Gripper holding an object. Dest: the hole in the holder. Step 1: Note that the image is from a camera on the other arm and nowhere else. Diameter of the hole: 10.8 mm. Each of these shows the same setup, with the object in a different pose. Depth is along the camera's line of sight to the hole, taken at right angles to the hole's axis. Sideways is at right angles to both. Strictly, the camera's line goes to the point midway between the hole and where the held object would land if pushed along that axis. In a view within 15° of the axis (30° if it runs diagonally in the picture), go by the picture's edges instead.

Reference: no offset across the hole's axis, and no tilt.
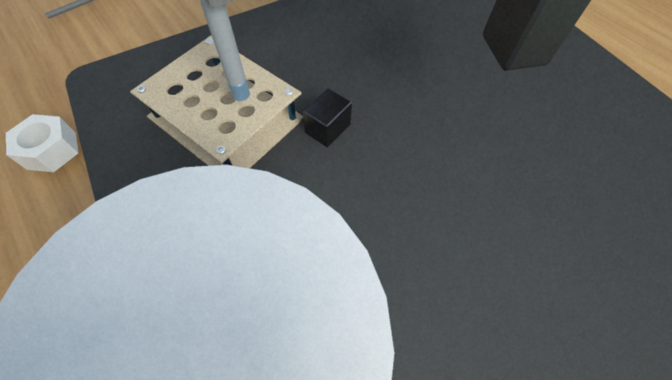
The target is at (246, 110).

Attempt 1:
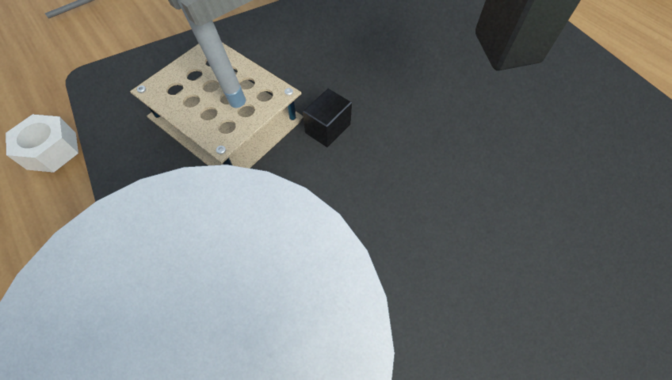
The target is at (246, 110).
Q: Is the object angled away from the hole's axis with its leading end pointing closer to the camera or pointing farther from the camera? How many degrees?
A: farther, 2°
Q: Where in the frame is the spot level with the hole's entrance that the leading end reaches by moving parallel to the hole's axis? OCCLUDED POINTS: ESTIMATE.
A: (241, 111)
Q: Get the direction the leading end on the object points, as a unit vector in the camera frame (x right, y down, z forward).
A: [0.07, 0.42, 0.91]

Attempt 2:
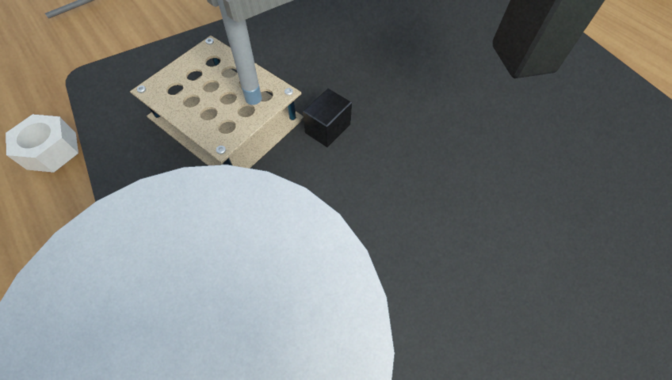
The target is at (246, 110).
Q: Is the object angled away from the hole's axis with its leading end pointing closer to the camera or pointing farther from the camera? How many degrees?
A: farther, 3°
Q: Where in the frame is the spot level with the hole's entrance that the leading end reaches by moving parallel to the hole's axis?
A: (255, 104)
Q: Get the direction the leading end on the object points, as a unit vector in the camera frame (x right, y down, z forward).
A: [-0.02, 0.44, 0.90]

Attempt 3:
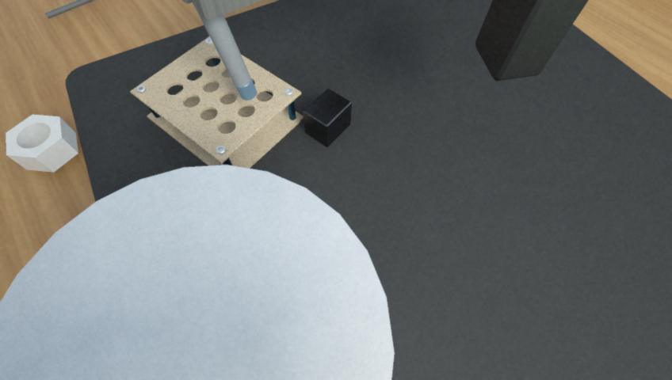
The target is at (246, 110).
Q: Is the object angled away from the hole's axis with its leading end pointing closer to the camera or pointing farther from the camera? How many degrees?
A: farther, 3°
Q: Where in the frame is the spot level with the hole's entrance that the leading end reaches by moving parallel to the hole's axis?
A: (252, 106)
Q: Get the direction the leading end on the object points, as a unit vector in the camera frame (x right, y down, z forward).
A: [0.10, 0.39, 0.91]

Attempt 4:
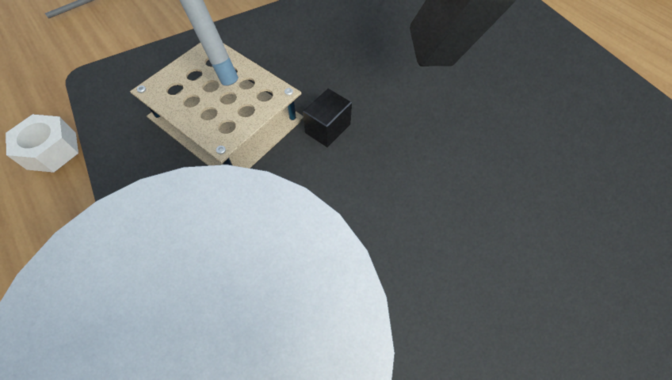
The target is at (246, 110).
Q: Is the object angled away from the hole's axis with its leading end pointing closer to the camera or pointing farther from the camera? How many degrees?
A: closer, 20°
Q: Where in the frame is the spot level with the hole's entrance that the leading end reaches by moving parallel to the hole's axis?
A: (240, 110)
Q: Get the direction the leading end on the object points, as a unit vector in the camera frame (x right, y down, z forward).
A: [0.24, 0.68, 0.69]

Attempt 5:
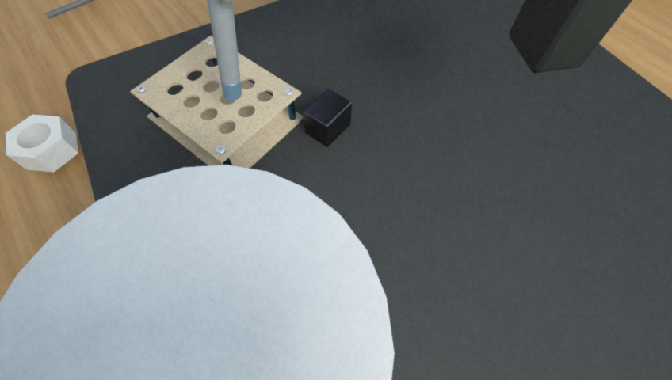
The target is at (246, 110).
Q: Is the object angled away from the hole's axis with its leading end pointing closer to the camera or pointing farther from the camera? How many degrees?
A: farther, 4°
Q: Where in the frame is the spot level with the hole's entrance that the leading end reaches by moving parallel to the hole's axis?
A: (241, 120)
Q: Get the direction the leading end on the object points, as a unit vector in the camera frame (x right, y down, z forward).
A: [-0.14, 0.45, 0.88]

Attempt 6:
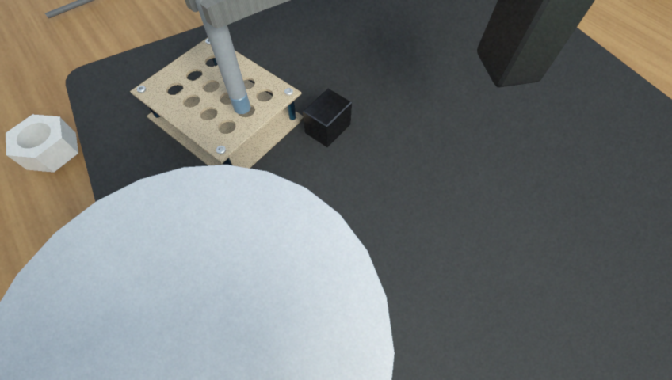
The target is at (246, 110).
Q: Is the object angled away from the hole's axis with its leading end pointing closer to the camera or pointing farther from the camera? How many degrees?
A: 0°
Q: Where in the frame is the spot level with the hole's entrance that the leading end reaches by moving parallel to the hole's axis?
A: (244, 114)
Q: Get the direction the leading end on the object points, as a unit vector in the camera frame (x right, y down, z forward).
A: [0.01, 0.47, 0.88]

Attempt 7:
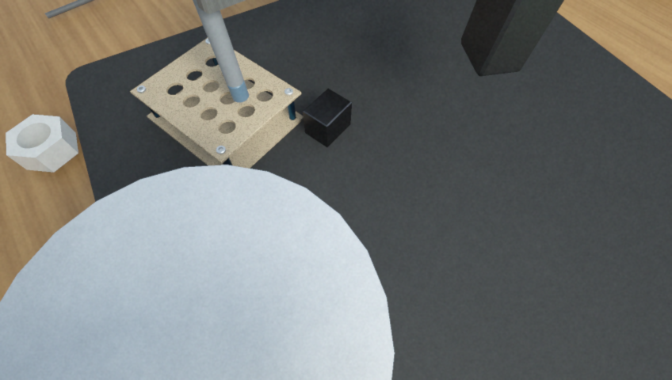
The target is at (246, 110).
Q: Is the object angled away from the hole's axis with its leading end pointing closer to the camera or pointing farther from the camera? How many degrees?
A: closer, 2°
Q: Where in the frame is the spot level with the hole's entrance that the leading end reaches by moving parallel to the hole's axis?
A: (243, 103)
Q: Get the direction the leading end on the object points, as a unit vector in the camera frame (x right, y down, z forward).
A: [0.06, 0.49, 0.87]
